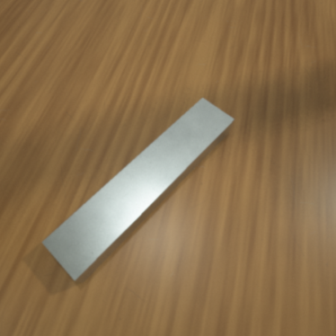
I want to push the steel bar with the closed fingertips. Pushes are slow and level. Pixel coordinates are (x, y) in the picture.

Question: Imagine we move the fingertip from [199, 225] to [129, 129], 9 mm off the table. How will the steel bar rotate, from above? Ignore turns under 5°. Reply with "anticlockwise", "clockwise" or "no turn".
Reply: anticlockwise
